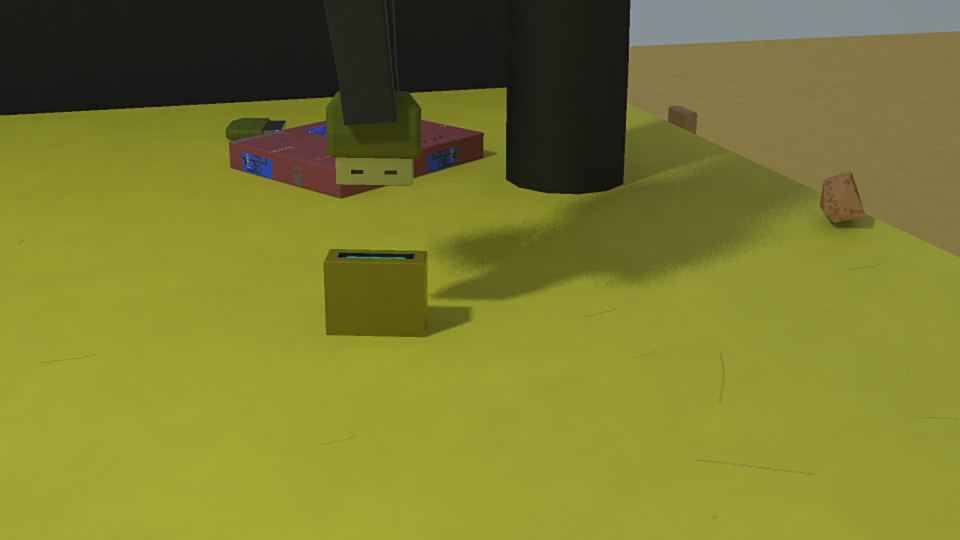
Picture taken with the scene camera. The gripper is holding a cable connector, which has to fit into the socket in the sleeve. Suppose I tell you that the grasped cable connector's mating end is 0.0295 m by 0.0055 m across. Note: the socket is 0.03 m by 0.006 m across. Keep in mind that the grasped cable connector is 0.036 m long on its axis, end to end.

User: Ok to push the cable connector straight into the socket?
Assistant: Yes. It's lined up and straight, so guide it straight in.
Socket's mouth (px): (376, 255)
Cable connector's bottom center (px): (375, 183)
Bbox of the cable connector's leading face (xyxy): [336, 180, 413, 186]
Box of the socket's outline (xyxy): [337, 252, 414, 259]
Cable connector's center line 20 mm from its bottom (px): (374, 133)
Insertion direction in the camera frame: [-0.01, 0.94, 0.34]
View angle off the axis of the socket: 71 degrees
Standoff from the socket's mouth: 29.8 mm
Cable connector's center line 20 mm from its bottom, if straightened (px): (374, 133)
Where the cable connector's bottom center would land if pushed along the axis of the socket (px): (376, 256)
